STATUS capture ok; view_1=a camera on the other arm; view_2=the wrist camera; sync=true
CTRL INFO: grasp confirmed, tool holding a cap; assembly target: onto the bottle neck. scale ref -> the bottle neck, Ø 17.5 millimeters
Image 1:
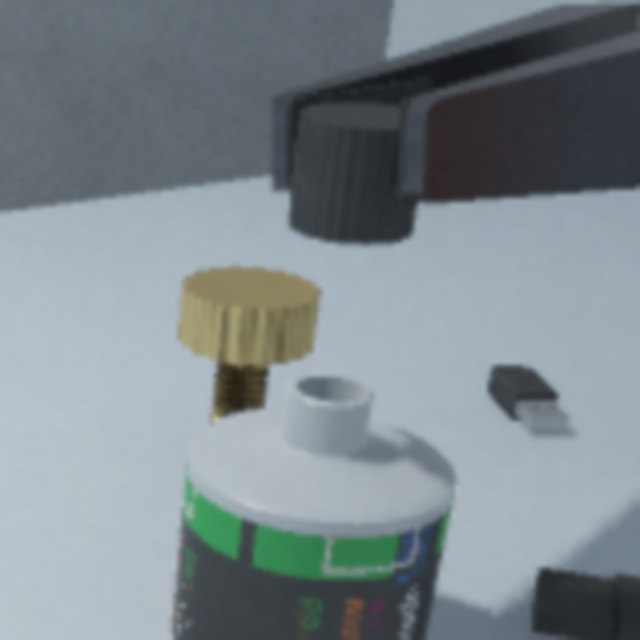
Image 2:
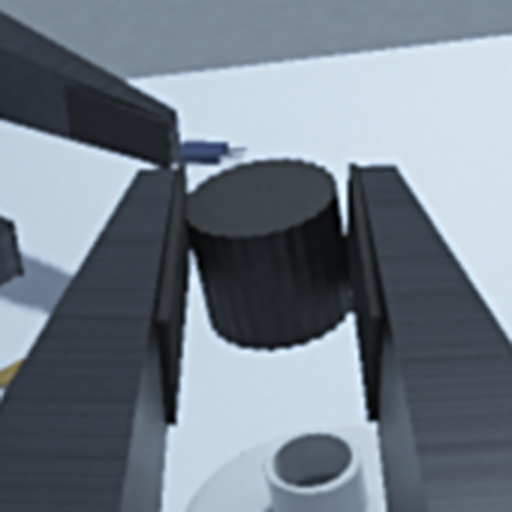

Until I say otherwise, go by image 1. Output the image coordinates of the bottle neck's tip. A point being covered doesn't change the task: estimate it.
(330, 388)
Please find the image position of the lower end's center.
(350, 227)
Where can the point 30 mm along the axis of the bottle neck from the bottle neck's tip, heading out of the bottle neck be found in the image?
(351, 244)
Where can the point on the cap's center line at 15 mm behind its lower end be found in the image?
(360, 148)
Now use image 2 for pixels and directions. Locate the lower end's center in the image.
(281, 306)
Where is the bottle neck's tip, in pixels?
(312, 459)
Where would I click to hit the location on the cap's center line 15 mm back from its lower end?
(266, 228)
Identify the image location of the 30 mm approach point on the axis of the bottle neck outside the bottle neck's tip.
(284, 326)
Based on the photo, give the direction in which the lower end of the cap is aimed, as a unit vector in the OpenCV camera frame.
[0.16, 0.92, 0.36]
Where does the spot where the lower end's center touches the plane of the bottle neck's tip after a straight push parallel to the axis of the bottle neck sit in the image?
(313, 456)
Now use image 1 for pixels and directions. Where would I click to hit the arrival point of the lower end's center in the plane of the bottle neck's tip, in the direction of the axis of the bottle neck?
(327, 389)
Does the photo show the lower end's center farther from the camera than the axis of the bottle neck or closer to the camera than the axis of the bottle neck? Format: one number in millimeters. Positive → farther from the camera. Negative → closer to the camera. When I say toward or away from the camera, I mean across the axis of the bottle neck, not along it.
-0.6
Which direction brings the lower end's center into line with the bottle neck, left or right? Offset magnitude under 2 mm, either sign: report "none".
none
